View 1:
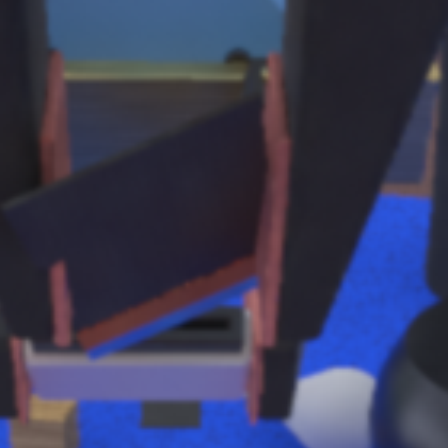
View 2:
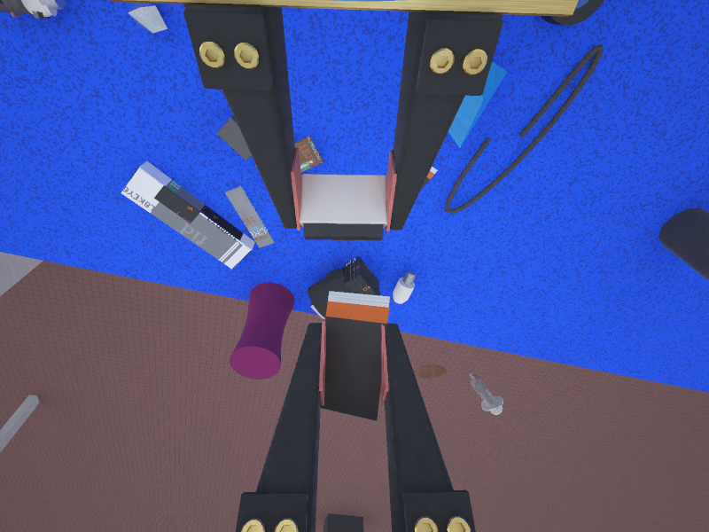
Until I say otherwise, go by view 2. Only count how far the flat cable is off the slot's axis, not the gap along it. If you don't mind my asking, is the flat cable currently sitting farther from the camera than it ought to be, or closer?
farther
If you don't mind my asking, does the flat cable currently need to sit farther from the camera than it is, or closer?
closer
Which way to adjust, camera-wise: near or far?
Near.
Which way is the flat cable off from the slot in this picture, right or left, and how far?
Right, 6 mm
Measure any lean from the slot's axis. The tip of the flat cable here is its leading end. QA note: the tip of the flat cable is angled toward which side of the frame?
Right
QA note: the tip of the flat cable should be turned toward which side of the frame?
Left
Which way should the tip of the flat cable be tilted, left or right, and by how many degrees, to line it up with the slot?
Left, 7 degrees
